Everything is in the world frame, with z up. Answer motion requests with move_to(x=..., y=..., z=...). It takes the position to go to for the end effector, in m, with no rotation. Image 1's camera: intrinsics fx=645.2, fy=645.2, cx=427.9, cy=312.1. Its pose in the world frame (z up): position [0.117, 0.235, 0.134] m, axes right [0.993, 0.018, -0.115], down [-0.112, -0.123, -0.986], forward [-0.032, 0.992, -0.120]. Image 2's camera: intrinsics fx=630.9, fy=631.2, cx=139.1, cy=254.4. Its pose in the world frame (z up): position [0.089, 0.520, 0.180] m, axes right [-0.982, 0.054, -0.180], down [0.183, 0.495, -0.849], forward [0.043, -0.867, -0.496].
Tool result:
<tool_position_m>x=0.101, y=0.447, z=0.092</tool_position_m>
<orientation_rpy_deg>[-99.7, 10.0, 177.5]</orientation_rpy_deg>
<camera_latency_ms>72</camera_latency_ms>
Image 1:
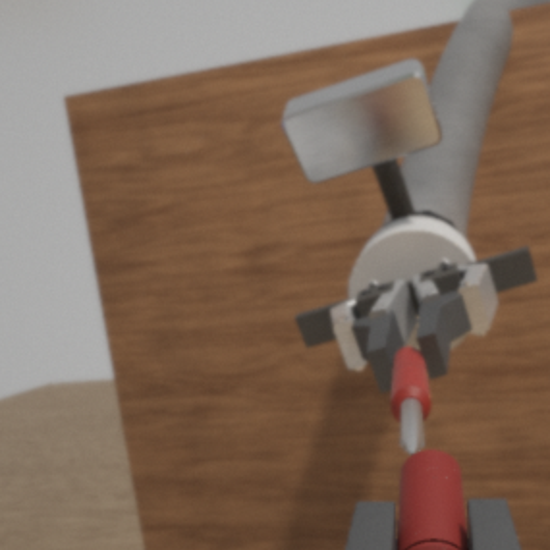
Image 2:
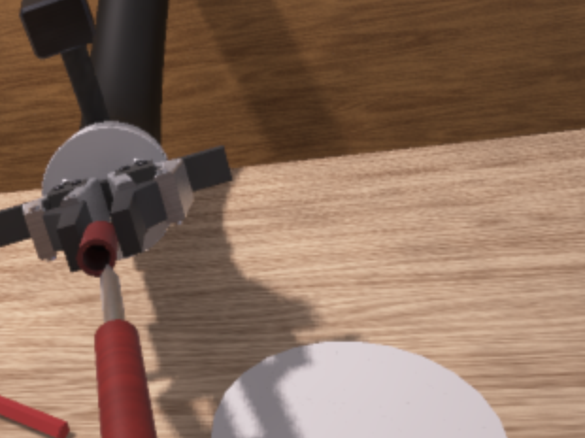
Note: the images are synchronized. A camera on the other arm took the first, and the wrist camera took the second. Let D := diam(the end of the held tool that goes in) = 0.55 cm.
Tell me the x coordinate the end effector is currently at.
0.101 m

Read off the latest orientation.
[-99.7, 10.0, 177.5]

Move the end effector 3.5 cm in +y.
move_to(x=0.101, y=0.482, z=0.092)
